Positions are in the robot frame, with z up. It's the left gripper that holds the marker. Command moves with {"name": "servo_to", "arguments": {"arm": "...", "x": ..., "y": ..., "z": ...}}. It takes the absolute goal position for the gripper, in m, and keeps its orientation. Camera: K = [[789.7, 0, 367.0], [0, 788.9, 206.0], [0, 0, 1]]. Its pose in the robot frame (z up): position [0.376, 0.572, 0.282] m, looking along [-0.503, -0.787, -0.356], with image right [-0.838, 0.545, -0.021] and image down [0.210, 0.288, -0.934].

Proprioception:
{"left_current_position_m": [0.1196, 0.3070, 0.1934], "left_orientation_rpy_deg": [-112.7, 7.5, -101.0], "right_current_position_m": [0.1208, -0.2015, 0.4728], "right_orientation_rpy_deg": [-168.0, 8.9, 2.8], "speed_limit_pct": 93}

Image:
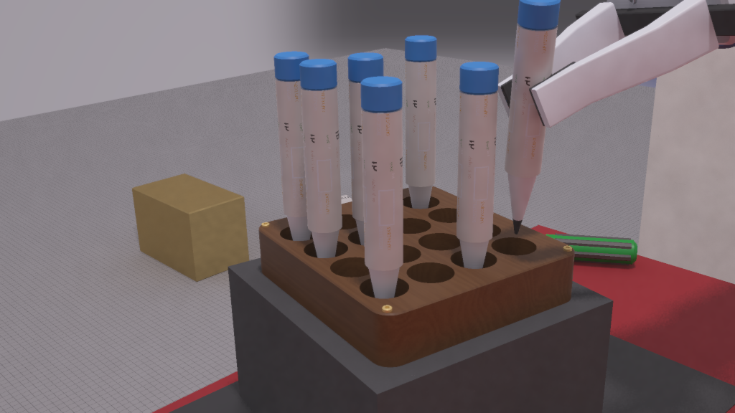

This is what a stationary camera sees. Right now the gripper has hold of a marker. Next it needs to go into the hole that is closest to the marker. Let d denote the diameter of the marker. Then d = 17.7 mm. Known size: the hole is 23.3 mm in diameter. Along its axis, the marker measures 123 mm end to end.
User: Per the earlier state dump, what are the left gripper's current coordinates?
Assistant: [0.1196, 0.3070, 0.1934]
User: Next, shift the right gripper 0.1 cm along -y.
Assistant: {"name": "servo_to", "arguments": {"arm": "right", "x": 0.1208, "y": -0.2025, "z": 0.4728}}
